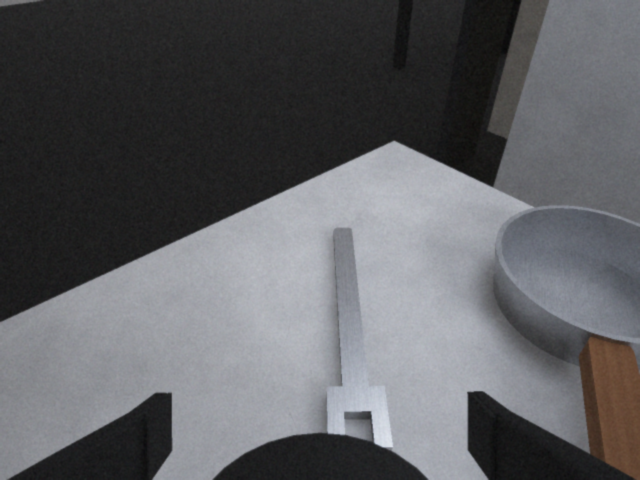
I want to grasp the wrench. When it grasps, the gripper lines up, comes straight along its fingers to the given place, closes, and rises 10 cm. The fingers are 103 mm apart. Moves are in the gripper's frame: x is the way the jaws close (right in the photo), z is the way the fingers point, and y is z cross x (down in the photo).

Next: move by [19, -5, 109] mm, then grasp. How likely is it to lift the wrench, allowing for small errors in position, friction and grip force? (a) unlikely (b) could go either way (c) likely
c

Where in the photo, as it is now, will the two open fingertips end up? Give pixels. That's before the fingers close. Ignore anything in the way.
[265, 337] and [437, 337]

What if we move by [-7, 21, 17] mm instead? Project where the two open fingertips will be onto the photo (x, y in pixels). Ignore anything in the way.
[168, 457] and [434, 456]

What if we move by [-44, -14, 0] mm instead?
[46, 382] and [340, 381]

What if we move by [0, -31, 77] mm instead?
[221, 301] and [417, 300]

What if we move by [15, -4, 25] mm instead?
[228, 386] and [482, 385]

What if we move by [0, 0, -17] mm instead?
[153, 444] and [485, 443]

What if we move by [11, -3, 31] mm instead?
[224, 383] and [469, 382]
